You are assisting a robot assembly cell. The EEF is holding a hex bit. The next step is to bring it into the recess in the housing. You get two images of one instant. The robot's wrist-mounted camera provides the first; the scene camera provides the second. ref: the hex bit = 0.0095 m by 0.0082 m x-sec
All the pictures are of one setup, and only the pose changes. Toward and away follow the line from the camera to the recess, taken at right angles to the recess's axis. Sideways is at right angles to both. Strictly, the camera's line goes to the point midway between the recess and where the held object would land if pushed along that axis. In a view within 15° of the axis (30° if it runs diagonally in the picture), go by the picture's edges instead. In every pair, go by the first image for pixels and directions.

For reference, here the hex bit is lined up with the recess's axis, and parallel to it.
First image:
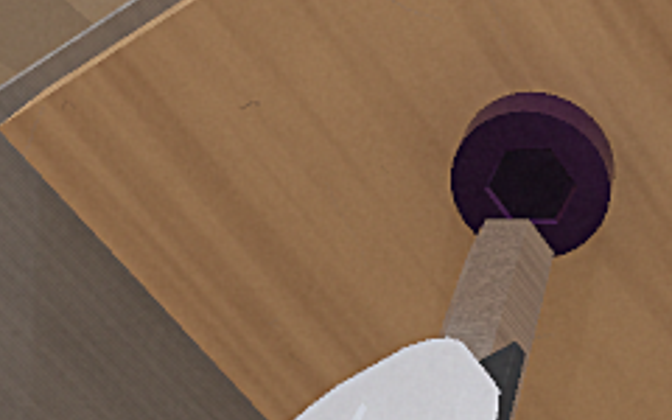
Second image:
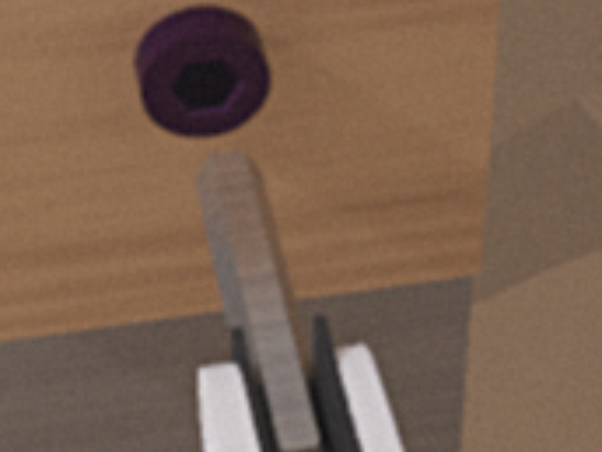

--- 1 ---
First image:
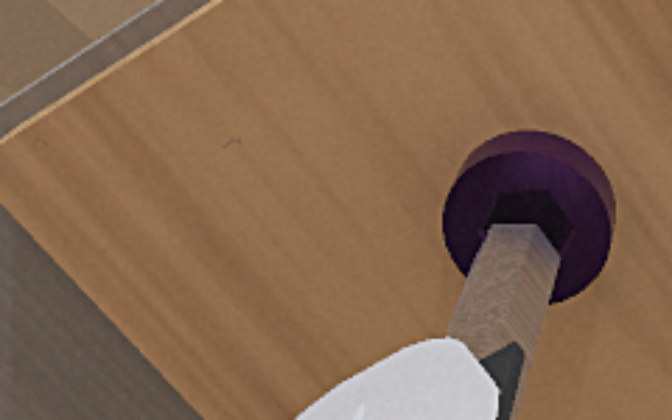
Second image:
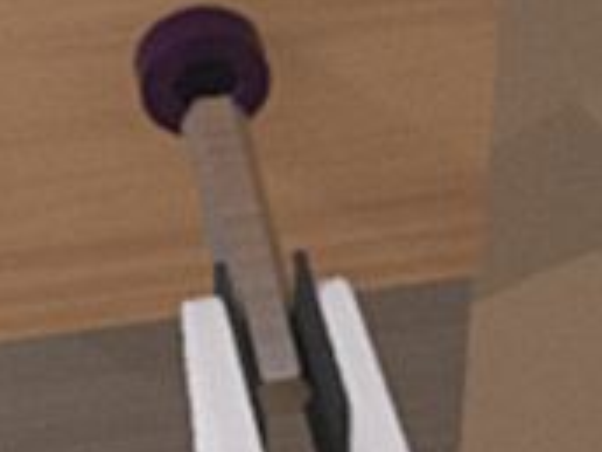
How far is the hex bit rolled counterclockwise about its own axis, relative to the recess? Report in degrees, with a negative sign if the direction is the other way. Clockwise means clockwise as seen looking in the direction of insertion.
0

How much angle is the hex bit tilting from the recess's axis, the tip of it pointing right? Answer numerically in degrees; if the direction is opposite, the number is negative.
0

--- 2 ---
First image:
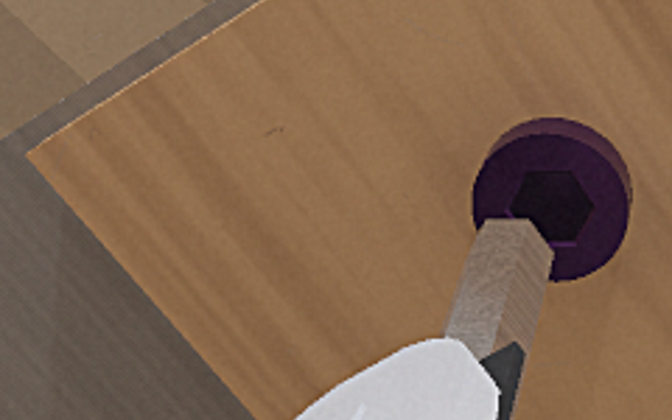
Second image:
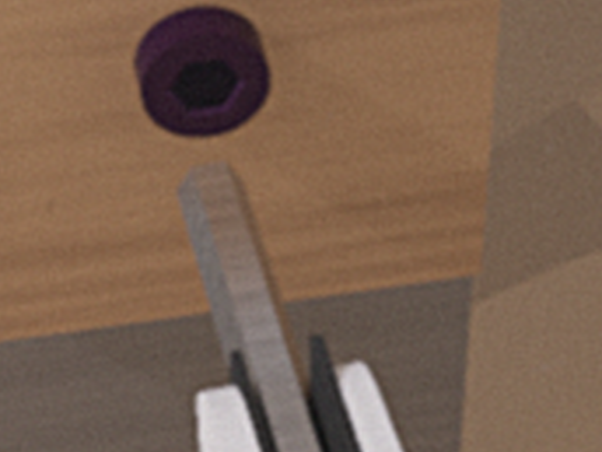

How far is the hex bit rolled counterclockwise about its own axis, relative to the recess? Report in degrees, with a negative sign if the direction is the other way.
0

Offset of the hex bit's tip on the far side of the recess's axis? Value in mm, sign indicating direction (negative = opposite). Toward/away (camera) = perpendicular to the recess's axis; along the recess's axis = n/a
-1.0

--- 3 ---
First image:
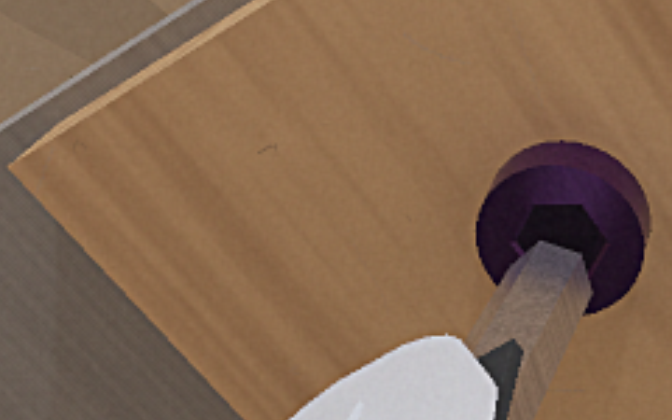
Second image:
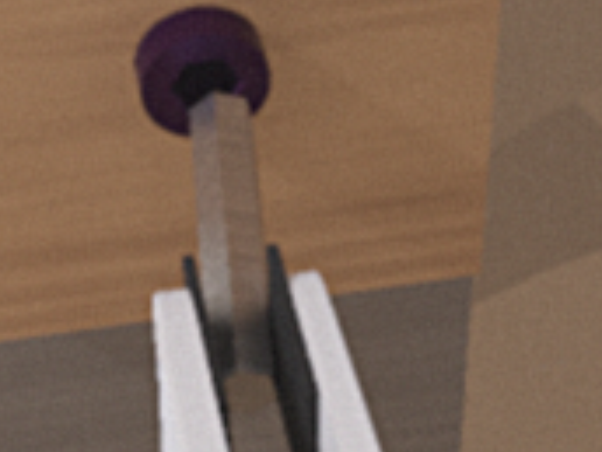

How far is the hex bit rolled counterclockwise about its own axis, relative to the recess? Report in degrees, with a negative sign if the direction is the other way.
-18

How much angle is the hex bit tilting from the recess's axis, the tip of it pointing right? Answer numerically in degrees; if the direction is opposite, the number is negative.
4

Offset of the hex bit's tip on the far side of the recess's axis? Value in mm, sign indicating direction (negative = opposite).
1.6
